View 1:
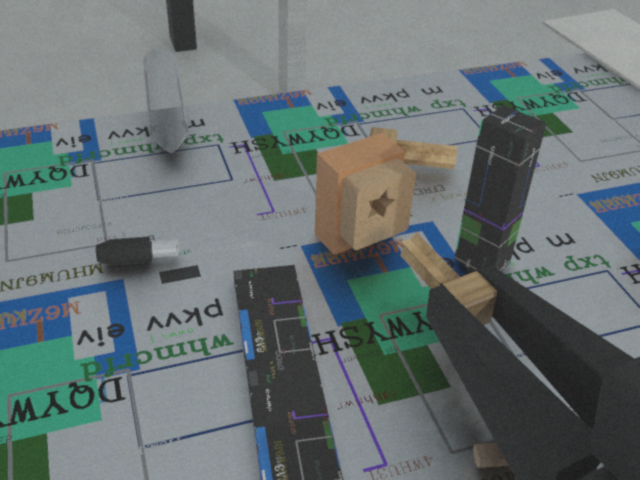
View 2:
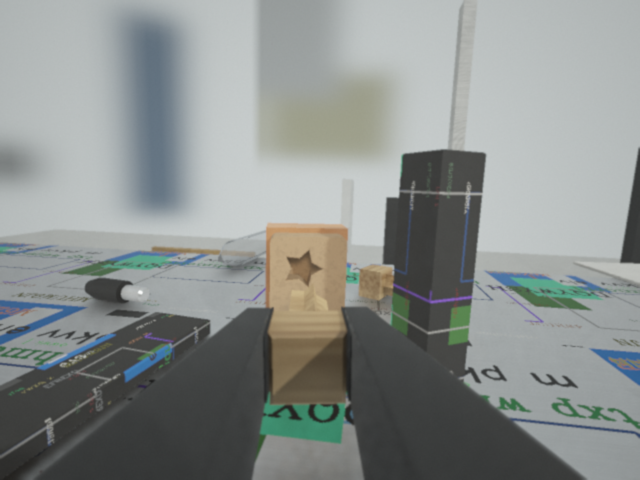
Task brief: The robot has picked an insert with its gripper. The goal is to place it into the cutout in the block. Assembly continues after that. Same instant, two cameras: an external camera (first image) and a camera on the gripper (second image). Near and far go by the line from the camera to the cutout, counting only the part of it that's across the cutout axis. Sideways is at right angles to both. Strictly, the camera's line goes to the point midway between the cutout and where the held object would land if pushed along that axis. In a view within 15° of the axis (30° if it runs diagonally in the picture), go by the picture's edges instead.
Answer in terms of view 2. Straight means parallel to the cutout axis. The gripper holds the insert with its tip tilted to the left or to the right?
The tip is tilted to the right.
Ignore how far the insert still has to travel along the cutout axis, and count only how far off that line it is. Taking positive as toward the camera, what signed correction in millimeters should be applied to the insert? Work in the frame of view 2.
+6 mm
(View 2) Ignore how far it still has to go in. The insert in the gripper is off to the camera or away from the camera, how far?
Away from the camera, 6 mm.
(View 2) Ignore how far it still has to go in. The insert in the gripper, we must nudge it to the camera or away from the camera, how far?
To the camera, 6 mm.
